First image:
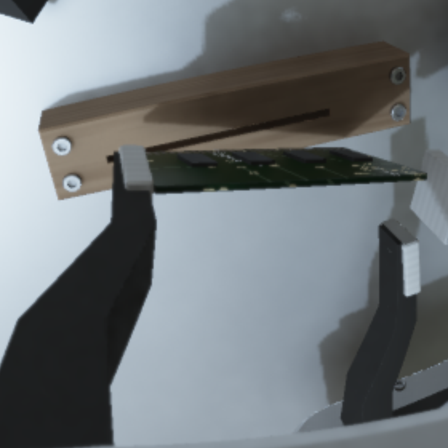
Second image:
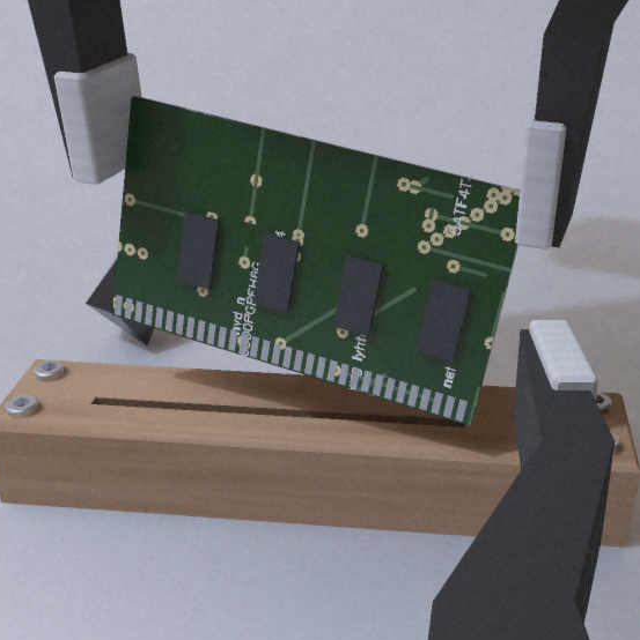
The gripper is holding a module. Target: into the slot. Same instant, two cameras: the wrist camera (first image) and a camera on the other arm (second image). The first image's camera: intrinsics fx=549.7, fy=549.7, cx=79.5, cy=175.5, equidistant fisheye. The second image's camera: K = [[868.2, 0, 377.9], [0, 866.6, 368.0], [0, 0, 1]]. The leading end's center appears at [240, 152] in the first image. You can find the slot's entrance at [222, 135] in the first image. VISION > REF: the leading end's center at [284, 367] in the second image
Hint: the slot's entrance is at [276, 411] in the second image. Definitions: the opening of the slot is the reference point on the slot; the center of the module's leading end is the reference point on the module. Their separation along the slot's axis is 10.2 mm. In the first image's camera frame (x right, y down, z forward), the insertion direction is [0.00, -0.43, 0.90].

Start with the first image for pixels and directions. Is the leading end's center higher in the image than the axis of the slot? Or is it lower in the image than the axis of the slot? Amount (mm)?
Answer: 0.7 mm lower

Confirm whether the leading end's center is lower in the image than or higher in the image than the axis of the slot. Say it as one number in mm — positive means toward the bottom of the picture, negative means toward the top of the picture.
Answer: 0.7

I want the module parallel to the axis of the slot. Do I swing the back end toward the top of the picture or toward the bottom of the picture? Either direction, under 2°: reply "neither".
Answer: down

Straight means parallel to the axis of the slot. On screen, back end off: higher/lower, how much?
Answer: Higher, 14°

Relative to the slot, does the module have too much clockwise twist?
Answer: Yes.

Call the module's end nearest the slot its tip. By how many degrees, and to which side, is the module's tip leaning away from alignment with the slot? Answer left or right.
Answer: 7 degrees, left

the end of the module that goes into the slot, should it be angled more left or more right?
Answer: right

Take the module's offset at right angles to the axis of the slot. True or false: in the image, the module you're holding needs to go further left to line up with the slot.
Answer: True

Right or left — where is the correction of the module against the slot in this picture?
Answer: Left
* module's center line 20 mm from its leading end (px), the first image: [273, 166]
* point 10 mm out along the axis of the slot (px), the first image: [231, 149]
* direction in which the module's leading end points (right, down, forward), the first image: [-0.11, -0.21, 0.97]
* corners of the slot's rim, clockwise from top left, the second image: [99, 396], [461, 419], [460, 426], [95, 403]
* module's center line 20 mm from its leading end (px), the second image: [303, 252]
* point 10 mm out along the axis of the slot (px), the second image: [272, 363]
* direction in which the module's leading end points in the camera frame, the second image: [-0.19, 0.91, 0.36]
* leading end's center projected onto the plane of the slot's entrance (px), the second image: [287, 416]
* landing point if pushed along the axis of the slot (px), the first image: [230, 137]

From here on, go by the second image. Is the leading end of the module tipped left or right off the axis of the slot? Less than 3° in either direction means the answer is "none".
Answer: left

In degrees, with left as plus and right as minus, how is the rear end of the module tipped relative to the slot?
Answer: -12°
